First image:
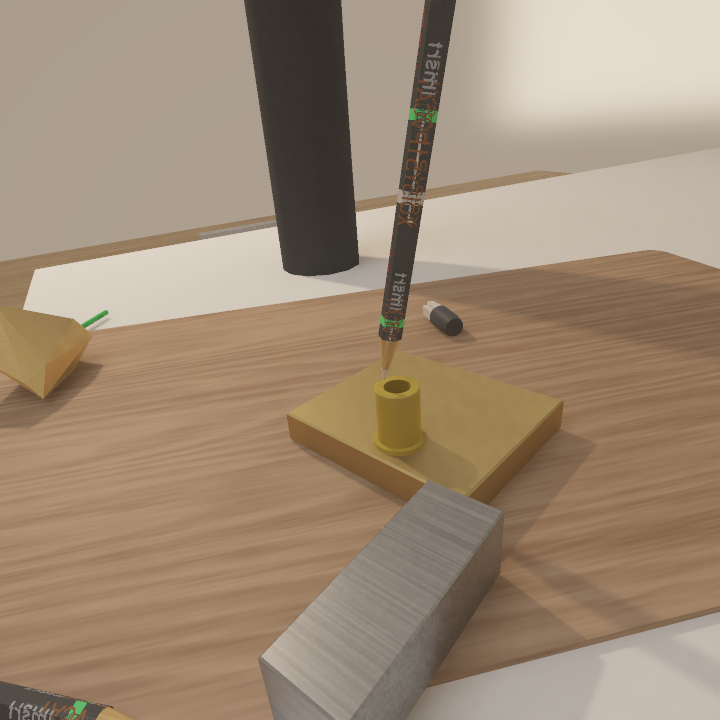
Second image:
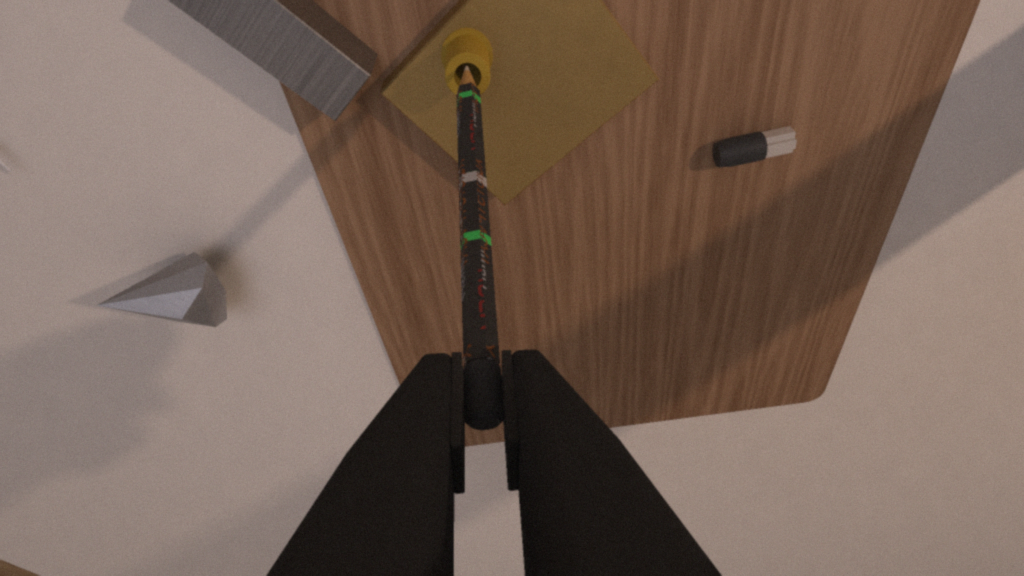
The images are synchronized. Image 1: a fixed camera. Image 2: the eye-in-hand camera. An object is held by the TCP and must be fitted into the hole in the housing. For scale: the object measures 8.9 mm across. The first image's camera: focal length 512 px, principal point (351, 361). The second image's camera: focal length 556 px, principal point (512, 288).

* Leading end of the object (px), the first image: (383, 378)
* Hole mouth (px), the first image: (397, 386)
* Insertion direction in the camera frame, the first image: [0.08, 0.89, 0.45]
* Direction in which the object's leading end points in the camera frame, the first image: [-0.11, 0.90, 0.43]
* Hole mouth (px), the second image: (467, 76)
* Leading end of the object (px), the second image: (466, 67)
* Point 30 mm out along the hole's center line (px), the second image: (468, 107)
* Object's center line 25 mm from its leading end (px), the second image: (468, 105)
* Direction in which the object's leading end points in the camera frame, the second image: [-0.08, -0.78, 0.62]
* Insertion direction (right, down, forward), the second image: [-0.07, -0.65, 0.76]
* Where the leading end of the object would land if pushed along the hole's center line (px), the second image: (466, 63)
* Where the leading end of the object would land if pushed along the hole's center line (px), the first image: (384, 388)

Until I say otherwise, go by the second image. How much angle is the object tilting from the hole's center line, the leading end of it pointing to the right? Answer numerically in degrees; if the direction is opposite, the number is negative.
-1

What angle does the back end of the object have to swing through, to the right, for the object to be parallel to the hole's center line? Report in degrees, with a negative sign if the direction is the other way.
-1

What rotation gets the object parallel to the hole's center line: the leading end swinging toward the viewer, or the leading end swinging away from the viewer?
Away

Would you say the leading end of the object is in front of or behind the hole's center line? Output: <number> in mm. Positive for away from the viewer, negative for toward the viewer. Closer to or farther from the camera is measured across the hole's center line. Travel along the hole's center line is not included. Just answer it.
-5.1

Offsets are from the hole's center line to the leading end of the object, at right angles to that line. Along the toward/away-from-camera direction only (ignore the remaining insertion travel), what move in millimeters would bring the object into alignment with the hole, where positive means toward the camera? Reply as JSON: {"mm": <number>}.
{"mm": -5.1}

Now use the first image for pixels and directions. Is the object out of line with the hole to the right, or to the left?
left

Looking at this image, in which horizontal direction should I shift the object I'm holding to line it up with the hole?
To the right.
